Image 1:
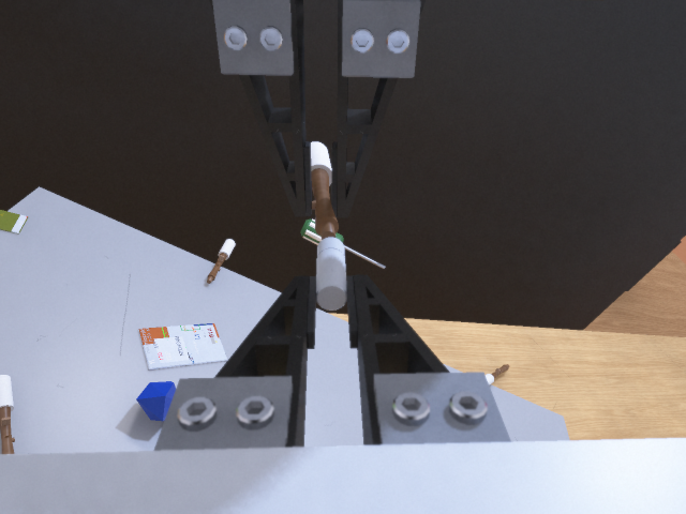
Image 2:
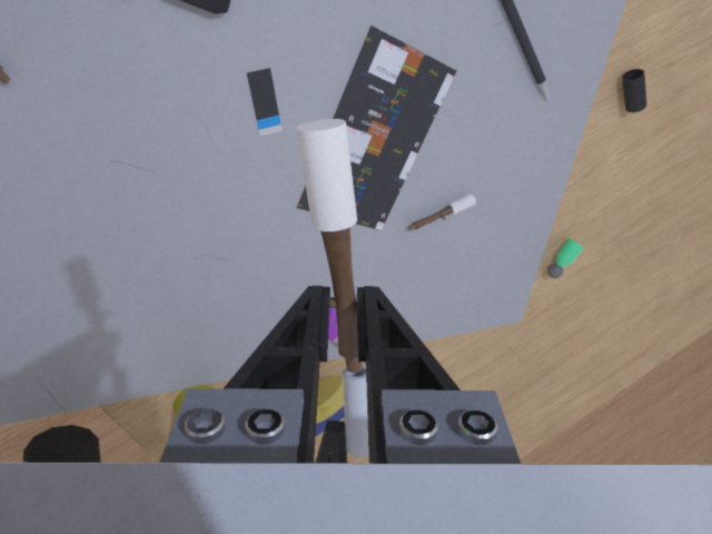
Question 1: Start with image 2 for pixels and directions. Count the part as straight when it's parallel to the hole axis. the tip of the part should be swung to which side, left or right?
left
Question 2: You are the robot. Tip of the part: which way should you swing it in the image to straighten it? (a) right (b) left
b
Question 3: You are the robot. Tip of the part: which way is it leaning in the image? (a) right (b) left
a
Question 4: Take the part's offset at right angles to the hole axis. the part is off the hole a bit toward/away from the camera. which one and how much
toward, 2.1 mm
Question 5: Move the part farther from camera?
Yes
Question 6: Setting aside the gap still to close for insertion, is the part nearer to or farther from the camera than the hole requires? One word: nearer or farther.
nearer
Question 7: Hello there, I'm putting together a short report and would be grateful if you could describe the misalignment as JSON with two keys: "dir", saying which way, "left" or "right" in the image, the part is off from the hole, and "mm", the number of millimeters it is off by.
{"dir": "left", "mm": 0.6}
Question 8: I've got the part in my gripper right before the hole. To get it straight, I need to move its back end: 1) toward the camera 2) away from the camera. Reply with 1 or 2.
2
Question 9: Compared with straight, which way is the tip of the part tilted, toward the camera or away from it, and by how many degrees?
Away from the camera, 4.5°
